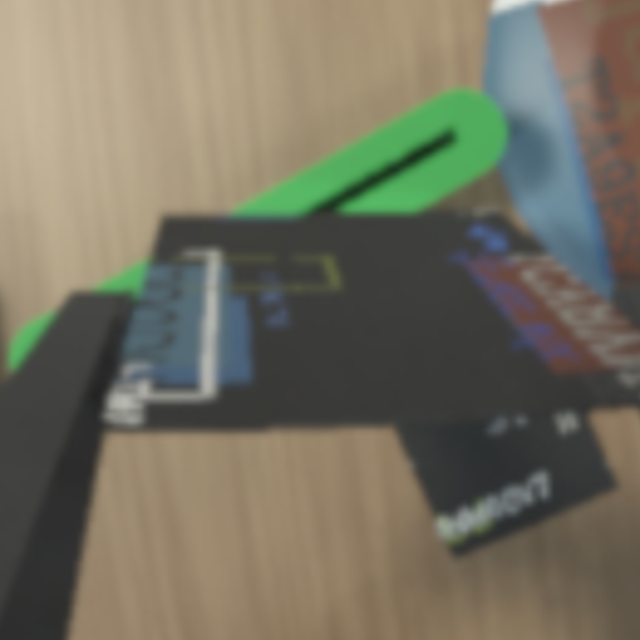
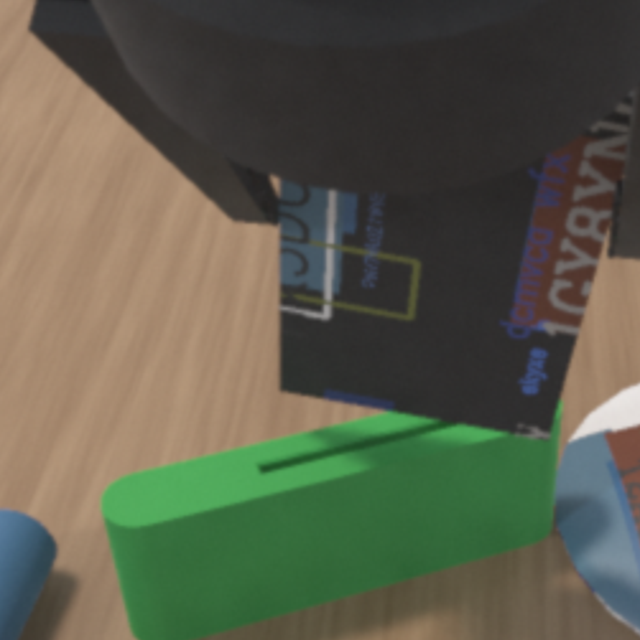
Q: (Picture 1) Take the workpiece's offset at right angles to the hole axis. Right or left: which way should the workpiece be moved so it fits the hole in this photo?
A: left

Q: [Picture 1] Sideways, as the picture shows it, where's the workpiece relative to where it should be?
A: Too far right

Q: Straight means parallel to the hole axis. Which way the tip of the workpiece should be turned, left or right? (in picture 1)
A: It should be turned to the right.

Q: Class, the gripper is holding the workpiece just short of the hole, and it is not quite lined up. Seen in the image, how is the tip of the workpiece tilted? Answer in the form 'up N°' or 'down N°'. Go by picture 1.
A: up 10.5°

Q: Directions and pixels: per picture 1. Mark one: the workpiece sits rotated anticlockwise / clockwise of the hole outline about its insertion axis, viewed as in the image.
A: clockwise

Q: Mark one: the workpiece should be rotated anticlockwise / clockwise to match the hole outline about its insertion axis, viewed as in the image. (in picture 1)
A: anticlockwise

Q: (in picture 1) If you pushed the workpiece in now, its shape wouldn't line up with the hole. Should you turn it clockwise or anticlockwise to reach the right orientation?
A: Turn it anticlockwise.
